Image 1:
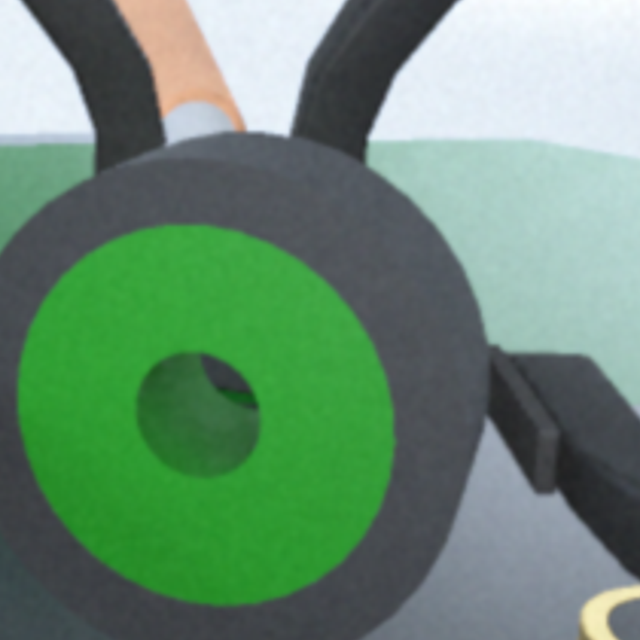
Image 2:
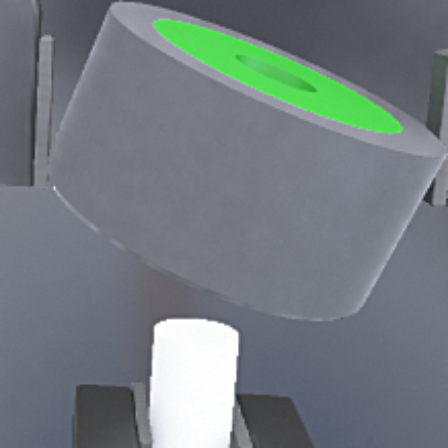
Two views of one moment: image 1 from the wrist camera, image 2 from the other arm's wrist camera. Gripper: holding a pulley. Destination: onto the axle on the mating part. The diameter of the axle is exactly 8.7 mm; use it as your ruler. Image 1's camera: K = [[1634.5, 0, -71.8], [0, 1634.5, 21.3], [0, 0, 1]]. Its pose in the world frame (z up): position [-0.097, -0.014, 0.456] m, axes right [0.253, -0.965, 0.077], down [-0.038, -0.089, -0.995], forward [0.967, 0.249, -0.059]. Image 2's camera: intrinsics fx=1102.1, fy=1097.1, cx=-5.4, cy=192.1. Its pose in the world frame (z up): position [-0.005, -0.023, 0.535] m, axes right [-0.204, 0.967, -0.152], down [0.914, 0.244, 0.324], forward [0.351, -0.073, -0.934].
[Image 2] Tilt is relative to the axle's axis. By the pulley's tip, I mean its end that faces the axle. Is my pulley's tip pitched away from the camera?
Yes.

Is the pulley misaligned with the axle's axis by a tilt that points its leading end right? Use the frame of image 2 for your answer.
no

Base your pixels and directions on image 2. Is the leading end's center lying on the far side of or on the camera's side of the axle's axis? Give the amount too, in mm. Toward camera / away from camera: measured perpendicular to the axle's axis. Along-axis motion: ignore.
3 mm to the far side
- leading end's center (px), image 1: (254, 354)
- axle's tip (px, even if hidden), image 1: (241, 269)
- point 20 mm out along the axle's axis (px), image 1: (272, 360)
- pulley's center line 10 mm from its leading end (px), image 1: (225, 385)
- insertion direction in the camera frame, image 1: [0.07, -0.19, 0.98]
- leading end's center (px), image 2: (200, 229)
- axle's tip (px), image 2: (196, 331)
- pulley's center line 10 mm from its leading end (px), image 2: (240, 146)
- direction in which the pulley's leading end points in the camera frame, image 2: [-0.35, 0.87, 0.34]
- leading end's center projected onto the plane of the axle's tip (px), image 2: (193, 321)
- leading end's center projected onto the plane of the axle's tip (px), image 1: (239, 307)

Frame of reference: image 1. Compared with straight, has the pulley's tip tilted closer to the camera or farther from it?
Farther from the camera.

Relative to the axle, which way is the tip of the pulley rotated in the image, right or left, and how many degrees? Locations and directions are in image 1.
Right, 16 degrees
